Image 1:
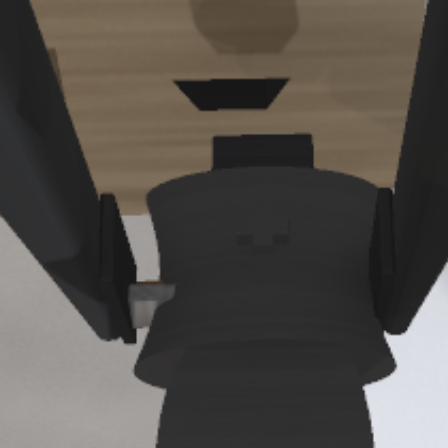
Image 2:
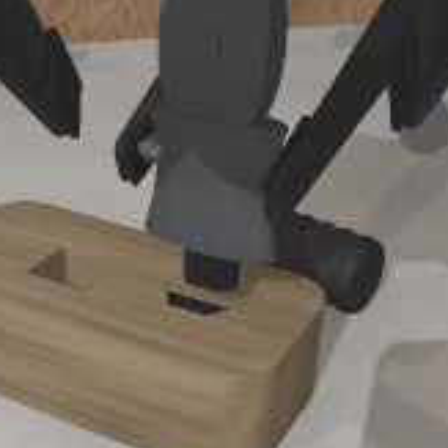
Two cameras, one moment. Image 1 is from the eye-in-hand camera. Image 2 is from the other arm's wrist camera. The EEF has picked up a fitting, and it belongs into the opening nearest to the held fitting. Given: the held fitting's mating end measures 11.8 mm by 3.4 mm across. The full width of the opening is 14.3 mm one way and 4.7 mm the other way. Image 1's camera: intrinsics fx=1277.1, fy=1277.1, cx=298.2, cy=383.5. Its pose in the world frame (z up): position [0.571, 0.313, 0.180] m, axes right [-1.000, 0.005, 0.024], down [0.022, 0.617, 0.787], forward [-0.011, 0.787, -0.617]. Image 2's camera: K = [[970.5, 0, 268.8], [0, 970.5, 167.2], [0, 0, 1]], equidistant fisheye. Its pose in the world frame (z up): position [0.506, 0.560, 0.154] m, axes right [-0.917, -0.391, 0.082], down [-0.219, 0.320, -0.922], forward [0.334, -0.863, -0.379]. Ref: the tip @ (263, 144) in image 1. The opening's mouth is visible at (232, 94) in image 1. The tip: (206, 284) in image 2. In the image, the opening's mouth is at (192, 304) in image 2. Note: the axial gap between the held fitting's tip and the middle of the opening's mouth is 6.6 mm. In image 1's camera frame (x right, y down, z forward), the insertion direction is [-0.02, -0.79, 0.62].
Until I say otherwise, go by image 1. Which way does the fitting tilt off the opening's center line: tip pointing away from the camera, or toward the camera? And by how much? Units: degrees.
0.0 degrees
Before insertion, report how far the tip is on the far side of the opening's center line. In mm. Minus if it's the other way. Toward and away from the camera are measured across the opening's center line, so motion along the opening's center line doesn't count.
+2
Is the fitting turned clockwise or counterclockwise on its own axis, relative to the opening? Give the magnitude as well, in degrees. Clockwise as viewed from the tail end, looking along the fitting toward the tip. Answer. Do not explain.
0.0 degrees
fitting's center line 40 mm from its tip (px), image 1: (265, 413)
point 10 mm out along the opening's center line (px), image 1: (231, 150)
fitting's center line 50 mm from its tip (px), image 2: (223, 25)
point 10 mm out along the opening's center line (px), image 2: (195, 259)
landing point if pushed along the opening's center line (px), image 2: (204, 314)
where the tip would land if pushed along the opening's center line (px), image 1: (262, 108)
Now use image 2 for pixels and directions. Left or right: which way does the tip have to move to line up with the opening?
left
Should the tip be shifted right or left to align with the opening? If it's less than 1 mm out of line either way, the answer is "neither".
left
